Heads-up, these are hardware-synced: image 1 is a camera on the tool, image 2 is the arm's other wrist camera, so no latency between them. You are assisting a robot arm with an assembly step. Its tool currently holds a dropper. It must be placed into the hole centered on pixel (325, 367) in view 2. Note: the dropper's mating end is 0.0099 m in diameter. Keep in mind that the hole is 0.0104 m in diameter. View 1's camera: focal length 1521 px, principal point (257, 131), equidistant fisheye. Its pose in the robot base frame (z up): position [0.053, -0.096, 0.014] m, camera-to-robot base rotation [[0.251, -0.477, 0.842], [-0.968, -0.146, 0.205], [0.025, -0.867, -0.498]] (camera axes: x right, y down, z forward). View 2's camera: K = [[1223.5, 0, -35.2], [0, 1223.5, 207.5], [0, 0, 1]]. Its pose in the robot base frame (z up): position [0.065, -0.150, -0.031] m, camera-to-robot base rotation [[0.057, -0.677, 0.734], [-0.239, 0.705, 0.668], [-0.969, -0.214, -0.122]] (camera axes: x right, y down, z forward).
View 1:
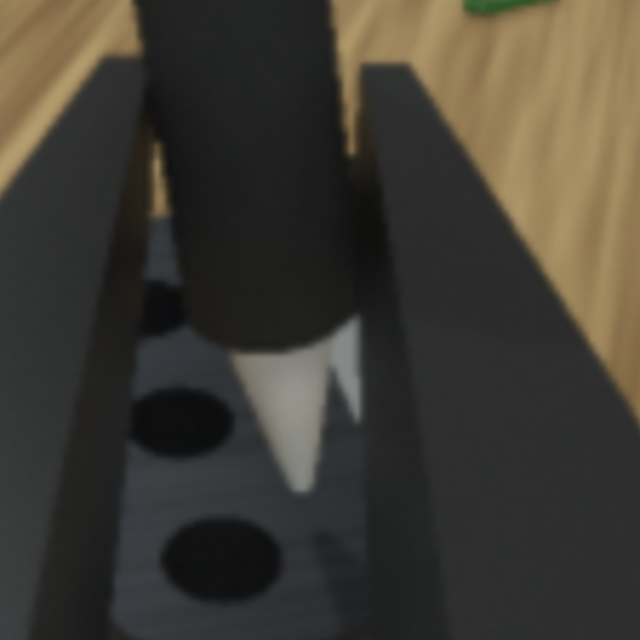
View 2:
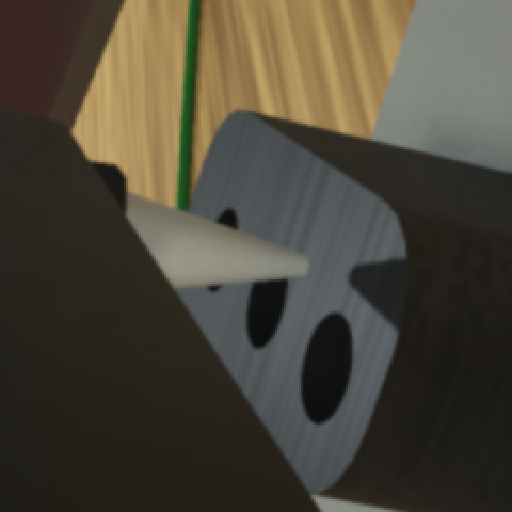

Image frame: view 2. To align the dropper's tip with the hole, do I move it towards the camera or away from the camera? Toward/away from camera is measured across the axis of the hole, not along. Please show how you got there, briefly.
View 2: leading end at (305, 266), hole at (325, 367)
View 1: leading end at (301, 485), hole at (222, 559)
Let g be the gap along the axis, d the offset away from view 2's camera, and s the offset downward in view 2
s ≈ -8.8 mm
In view 2 it looks 3.5 mm out along the axis: 0.91 g + 0.41 d + 0.02 s = 3.5
In view 1 it looks 6.7 mm across the axis (right is positive): -0.48 d - 0.88 s = 6.7
Solving: g = 3.1 mm, d = 2.2 mm
=> towards

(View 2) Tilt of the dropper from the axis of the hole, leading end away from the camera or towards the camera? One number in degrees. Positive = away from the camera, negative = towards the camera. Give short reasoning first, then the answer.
If it were straight, the dropper would be seen about 67° from end-on
It's seen about 76° from end-on
Its rear end leans 76 - 67 = 9° away from the camera, so its leading end points towards the camera
=> -9

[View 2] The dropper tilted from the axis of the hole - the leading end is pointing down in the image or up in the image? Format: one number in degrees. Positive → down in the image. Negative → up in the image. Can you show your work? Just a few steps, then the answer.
Leading end at (305, 266)
10 mm back along its center line: (198, 252)
If it were straight, that would be at (203, 243)
The difference has a component of 9.1 px down in the image
At about 10.77 px/mm, that's 9.1 / 10.77 = 0.8 mm
Its rear end leans asin(0.8 / 10) = 5° that way, so its leading end points up in the image
=> -5
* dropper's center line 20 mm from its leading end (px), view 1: (273, 287)
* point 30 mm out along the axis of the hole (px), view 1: (227, 269)
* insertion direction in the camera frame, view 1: [-0.03, 0.87, 0.50]
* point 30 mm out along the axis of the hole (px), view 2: (10, 300)
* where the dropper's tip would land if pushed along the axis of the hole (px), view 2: (336, 273)
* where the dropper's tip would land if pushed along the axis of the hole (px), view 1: (299, 510)
